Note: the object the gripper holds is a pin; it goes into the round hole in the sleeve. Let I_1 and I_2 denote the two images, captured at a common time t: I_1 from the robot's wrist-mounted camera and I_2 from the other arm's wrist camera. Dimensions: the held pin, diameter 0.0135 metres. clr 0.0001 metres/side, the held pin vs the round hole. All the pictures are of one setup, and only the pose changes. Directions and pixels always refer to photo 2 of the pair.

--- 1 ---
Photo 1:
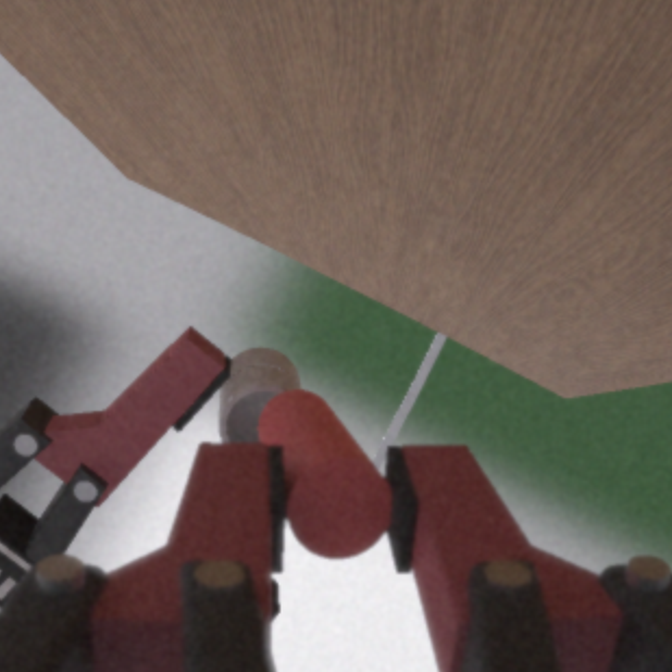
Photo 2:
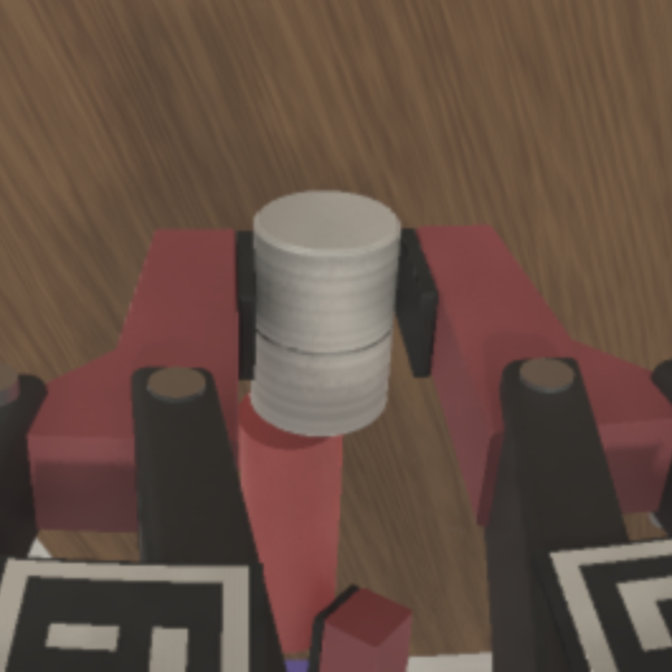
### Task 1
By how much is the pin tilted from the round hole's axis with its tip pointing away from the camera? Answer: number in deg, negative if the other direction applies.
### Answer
-8
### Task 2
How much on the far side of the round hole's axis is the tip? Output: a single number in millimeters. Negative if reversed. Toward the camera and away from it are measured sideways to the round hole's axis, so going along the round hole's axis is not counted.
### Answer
4.9
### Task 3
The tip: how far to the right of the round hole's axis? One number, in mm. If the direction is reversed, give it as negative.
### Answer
-3.3
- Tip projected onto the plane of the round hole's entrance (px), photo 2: x=292, y=374

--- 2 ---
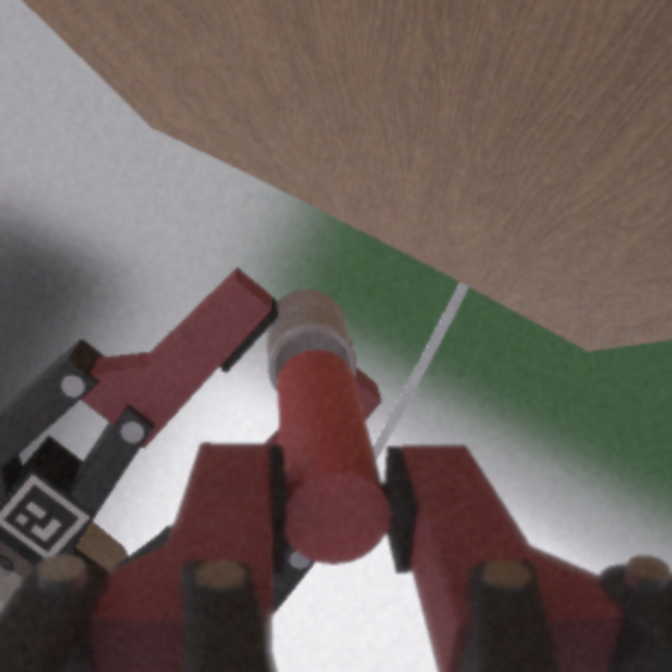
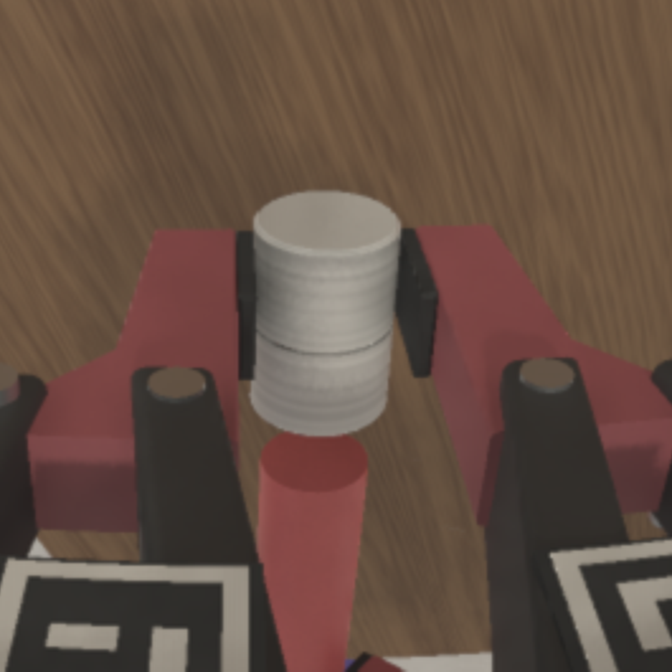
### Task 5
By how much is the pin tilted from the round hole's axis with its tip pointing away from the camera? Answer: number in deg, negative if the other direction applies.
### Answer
0
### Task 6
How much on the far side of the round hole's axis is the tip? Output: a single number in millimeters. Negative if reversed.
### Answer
0.0
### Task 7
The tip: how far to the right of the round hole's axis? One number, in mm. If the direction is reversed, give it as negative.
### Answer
0.0
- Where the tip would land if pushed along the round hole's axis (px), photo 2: x=318, y=398

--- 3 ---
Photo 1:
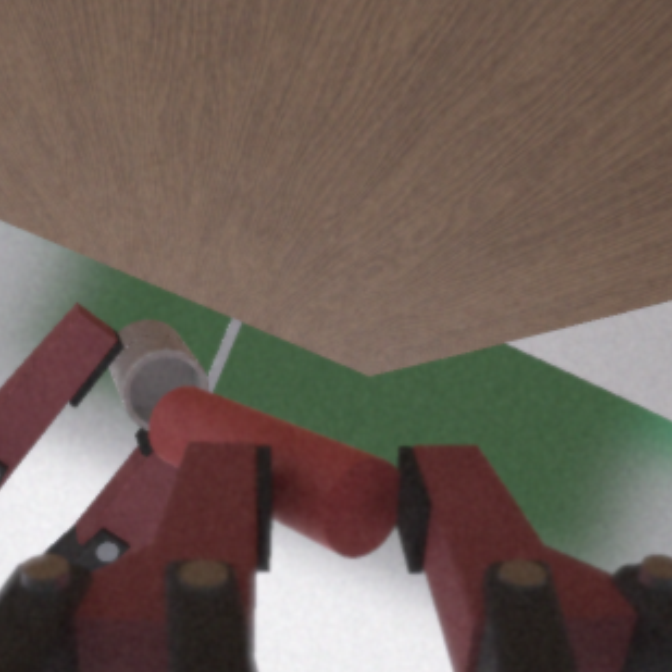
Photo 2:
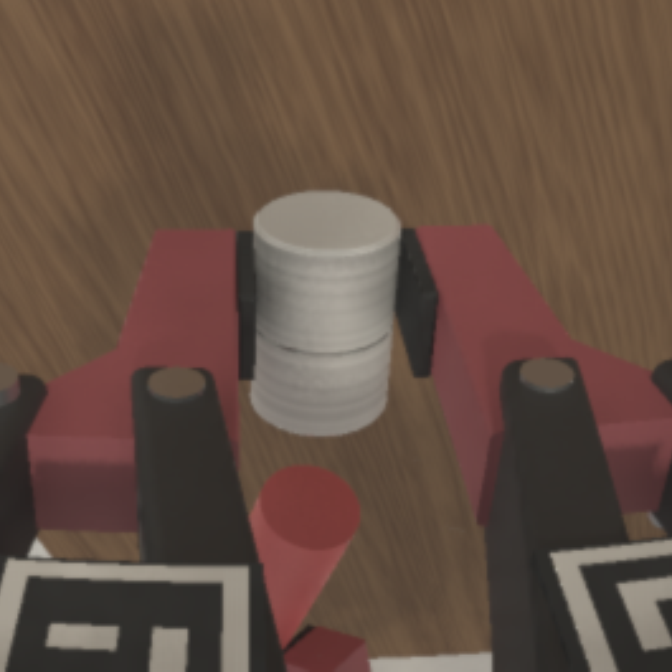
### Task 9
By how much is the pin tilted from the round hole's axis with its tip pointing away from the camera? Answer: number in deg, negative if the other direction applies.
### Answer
-14
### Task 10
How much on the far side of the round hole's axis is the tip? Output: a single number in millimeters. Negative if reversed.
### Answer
0.1
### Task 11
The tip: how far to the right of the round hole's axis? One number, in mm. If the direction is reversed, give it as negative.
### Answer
0.0
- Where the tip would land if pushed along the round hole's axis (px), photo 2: x=317, y=397

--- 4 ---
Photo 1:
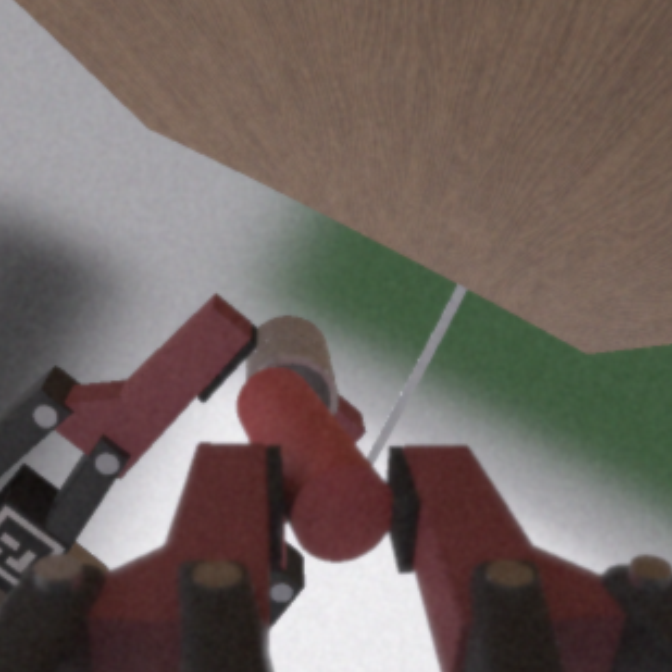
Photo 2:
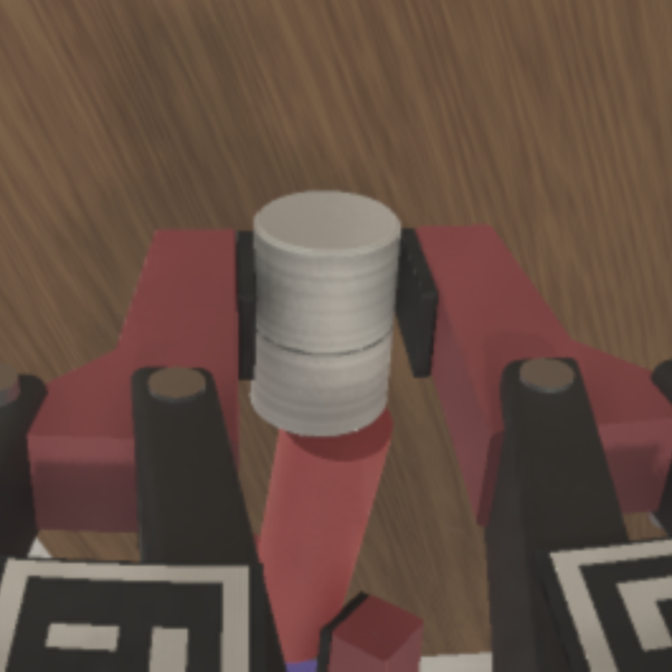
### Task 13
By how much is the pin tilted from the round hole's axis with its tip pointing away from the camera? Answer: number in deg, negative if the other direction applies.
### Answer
-10
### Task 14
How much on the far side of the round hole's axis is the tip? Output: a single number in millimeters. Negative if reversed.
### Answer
-1.7
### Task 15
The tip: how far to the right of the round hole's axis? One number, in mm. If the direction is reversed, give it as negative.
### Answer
2.5
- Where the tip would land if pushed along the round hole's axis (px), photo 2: x=338, y=407

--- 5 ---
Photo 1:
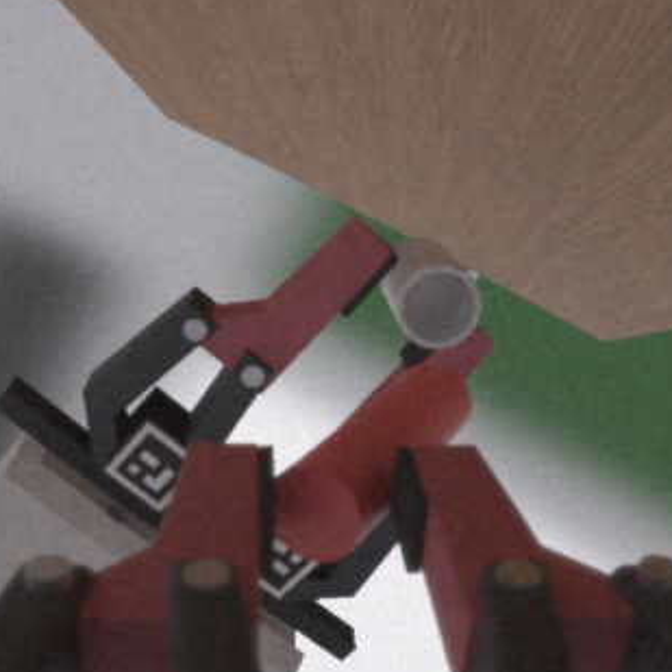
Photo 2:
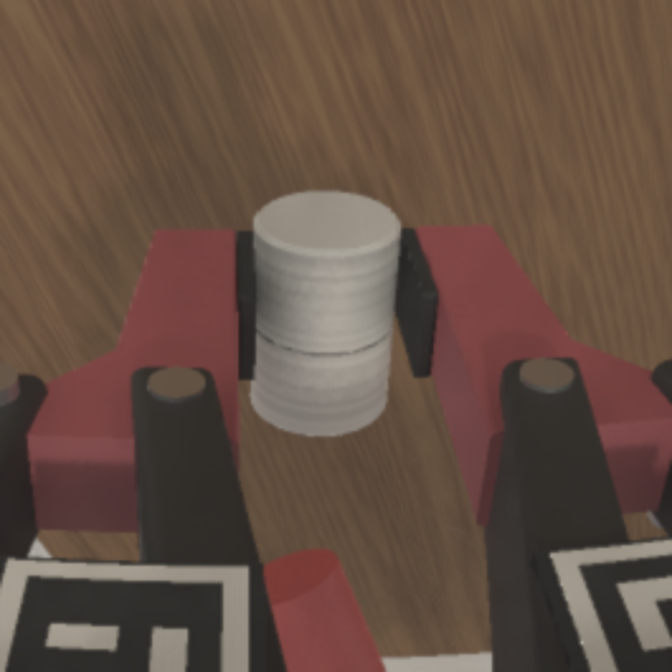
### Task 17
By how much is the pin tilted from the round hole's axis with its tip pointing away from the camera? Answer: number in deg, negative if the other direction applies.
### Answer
17
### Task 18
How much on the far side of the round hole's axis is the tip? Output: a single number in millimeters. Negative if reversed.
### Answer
-10.7
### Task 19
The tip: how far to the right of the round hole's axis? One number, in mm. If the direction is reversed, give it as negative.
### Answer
-2.5
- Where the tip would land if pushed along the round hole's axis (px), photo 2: x=293, y=451
